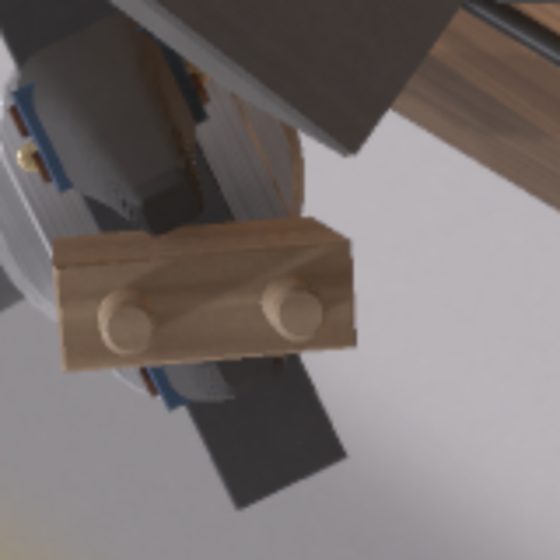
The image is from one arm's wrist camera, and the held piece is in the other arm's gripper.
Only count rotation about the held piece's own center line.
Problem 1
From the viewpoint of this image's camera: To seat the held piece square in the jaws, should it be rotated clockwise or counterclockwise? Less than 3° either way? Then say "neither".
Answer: counterclockwise
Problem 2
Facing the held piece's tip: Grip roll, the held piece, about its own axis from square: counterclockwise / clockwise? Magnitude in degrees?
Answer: 22° clockwise
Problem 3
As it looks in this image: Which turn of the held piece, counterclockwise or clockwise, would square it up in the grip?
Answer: counterclockwise
